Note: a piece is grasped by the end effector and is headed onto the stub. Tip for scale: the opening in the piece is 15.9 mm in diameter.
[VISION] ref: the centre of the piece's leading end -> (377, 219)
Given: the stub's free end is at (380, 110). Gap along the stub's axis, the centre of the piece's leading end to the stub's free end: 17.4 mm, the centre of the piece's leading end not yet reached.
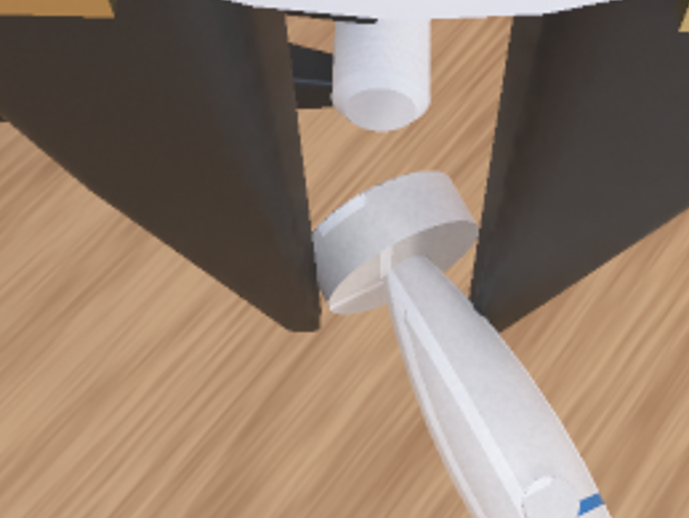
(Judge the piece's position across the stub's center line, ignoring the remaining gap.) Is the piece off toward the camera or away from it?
away
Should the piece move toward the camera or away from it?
toward
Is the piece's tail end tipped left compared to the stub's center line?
no
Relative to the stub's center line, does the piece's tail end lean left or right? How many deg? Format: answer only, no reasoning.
29° right
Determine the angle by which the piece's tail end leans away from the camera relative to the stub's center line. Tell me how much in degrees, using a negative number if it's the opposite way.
7
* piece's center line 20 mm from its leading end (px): (442, 336)
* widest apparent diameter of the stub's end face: 71 px
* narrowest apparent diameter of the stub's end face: 42 px
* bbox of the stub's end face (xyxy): [344, 88, 416, 131]
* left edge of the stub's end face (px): (344, 109)
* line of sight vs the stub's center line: 54°
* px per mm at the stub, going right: 6.7
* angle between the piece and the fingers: 92°
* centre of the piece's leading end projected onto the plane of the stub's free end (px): (379, 120)
